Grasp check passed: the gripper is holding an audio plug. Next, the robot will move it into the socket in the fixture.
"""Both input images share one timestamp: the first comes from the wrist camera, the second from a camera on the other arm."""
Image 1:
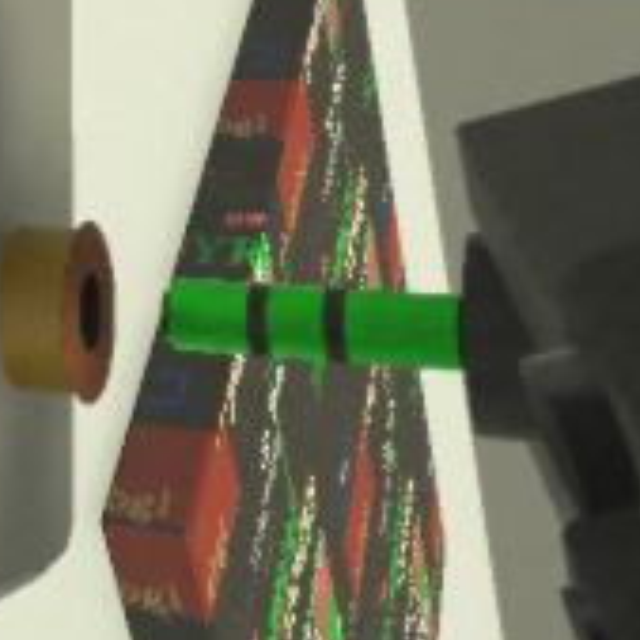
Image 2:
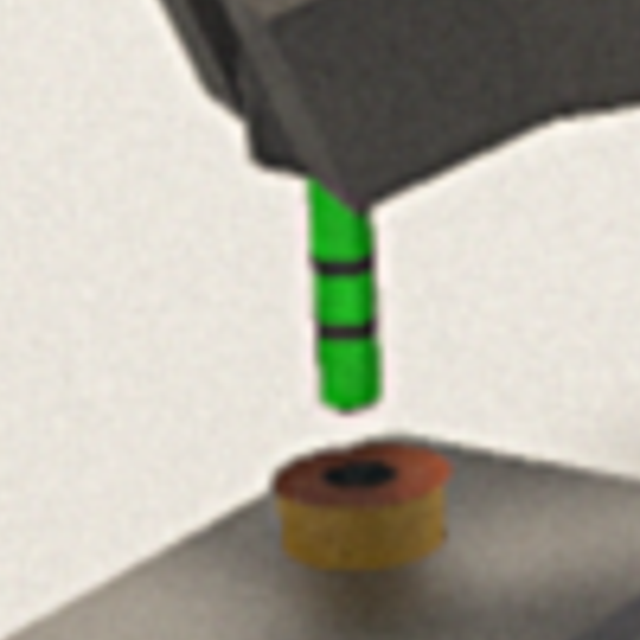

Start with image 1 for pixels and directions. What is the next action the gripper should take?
It's lined up and straight, so guide it straight in.
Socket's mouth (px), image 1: (89, 312)
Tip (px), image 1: (167, 313)
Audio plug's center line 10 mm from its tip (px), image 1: (380, 327)
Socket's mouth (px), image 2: (360, 475)
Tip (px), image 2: (351, 406)
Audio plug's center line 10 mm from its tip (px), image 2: (341, 224)
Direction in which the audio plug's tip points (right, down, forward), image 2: [0.00, 0.95, 0.32]
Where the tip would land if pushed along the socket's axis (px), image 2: (355, 476)
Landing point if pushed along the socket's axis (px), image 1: (90, 307)
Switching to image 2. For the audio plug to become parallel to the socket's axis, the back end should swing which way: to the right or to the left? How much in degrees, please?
0°
